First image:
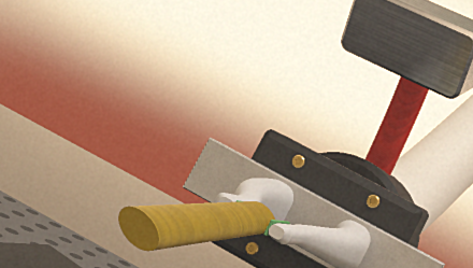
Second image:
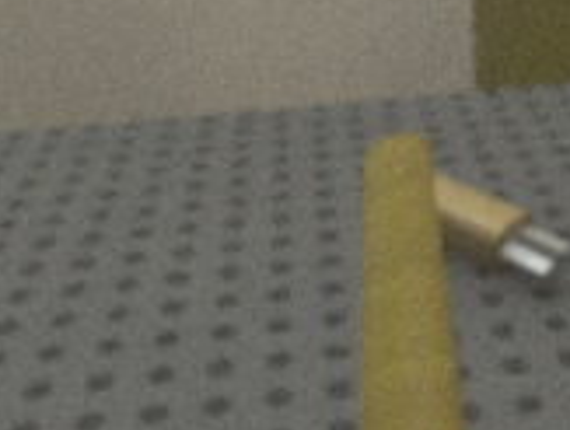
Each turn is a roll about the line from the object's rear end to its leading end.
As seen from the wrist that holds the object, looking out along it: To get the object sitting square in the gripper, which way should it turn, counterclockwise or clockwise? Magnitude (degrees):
clockwise, 18°
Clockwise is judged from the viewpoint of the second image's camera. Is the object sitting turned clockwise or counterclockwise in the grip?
counterclockwise
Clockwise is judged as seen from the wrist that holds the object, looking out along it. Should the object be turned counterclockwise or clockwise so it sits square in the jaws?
clockwise
